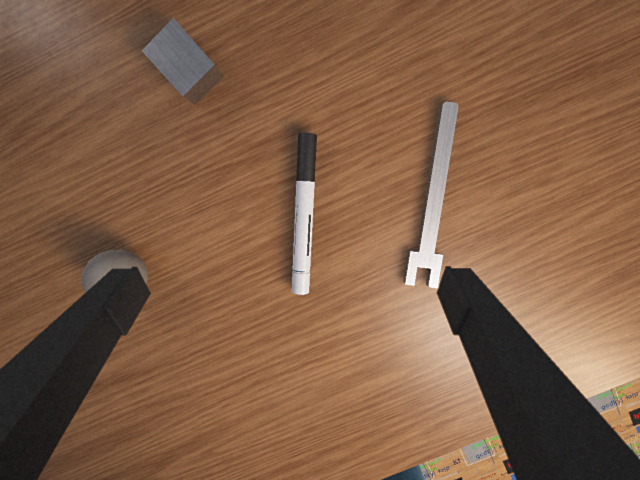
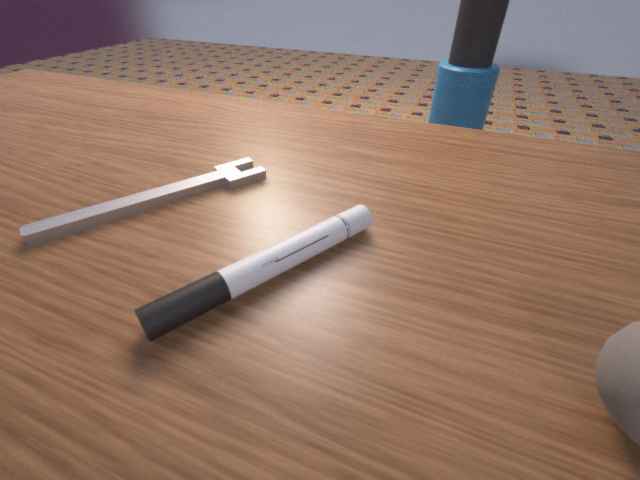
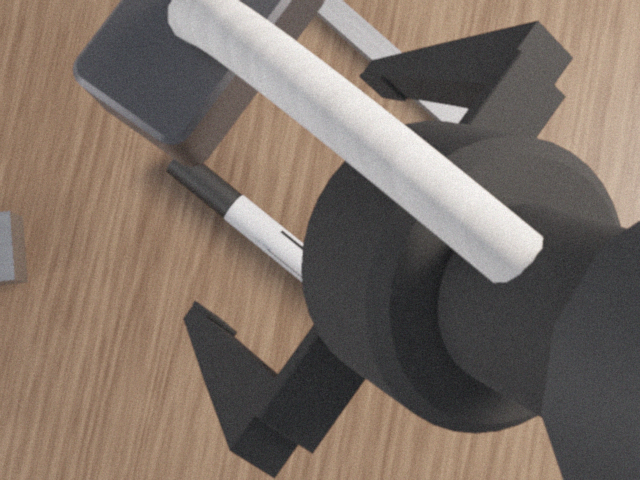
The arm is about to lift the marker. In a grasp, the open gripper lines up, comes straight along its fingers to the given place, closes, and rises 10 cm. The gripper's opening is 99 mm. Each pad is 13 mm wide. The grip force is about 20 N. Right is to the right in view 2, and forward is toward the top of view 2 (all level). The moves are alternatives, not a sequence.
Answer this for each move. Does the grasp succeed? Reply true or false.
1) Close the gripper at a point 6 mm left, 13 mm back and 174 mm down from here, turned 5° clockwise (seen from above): true
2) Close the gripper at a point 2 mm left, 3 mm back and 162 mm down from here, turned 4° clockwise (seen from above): false
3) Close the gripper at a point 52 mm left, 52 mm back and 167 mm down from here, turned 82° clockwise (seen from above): false
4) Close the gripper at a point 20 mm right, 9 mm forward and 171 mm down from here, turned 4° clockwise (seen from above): true
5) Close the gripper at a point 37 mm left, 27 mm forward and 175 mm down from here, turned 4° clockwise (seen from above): false
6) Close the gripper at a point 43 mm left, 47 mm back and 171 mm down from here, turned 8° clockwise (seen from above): true
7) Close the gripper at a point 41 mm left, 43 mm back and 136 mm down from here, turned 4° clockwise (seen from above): false
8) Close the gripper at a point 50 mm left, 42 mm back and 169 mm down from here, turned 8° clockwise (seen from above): true
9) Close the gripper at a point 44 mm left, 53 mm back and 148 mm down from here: false
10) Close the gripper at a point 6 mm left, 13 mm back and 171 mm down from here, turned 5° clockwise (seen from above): true
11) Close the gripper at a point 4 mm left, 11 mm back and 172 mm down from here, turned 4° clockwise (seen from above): true
